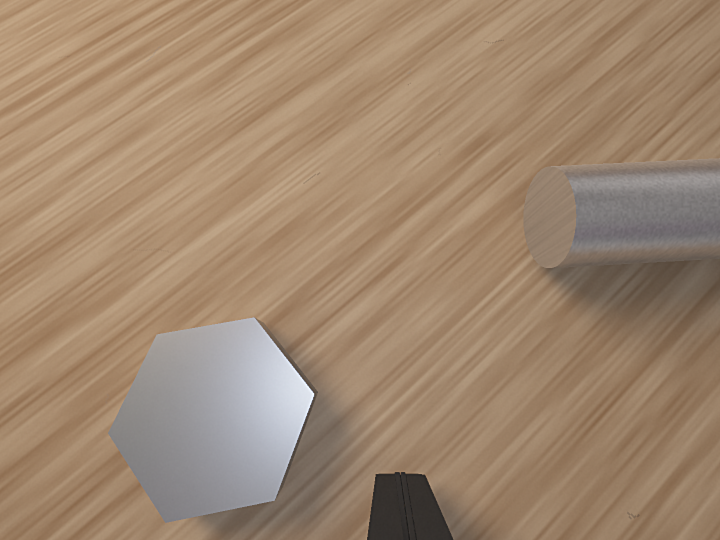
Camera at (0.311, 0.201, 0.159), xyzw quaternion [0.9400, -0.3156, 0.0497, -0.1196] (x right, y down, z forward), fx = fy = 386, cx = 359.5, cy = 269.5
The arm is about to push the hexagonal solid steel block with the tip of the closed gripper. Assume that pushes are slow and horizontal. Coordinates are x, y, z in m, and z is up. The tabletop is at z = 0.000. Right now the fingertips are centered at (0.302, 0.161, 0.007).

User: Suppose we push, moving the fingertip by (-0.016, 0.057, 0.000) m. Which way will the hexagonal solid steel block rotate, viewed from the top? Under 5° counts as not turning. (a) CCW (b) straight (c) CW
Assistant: a

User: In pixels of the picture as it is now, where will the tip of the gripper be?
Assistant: (272, 377)

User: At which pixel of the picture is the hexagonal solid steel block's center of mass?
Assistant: (220, 411)
